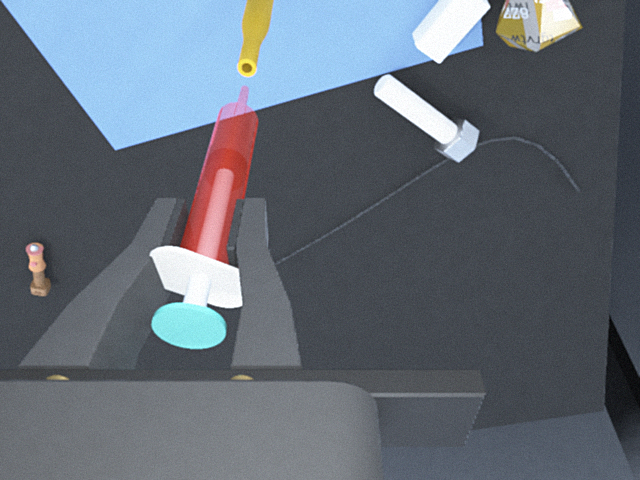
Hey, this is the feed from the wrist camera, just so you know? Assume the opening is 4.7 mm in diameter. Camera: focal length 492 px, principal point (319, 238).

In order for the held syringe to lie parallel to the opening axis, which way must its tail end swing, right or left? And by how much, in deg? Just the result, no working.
Right, 1°

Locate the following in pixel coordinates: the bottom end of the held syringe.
(245, 89)

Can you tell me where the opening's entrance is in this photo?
(246, 68)

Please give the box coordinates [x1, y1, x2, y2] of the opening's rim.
[241, 62, 252, 73]

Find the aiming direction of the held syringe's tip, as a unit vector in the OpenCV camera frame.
[0.02, -0.73, 0.69]

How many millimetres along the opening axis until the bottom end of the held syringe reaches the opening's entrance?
16 mm

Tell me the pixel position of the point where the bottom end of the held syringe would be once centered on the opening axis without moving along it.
(242, 87)

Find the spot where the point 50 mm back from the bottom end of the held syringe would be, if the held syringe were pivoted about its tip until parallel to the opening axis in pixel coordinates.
(229, 168)

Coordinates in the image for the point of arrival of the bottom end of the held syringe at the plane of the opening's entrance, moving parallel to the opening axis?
(249, 69)
